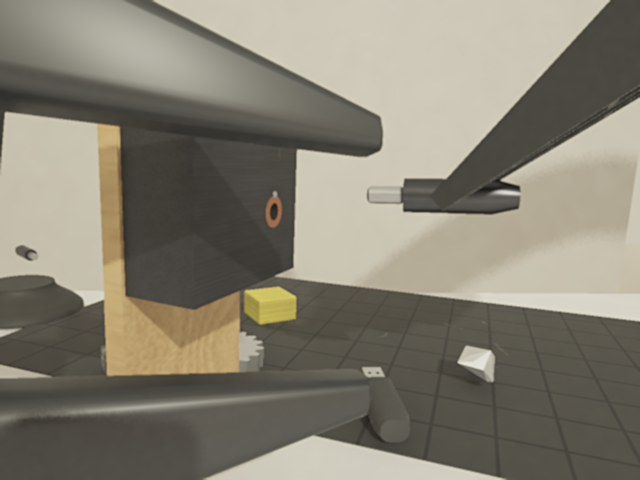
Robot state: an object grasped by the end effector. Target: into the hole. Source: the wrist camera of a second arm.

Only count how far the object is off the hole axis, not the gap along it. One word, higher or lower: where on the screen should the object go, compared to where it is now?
lower
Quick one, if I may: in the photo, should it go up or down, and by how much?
Down, 8 mm
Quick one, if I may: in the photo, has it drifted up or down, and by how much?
Up, 8 mm
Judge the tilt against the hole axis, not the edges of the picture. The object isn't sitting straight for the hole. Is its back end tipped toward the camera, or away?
Away
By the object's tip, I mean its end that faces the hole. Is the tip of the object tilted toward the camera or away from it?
toward
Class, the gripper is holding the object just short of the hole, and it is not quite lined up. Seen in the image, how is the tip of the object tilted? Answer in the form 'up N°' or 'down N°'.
down 3°
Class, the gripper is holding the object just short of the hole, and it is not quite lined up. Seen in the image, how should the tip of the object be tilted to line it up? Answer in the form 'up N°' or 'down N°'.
up 3°
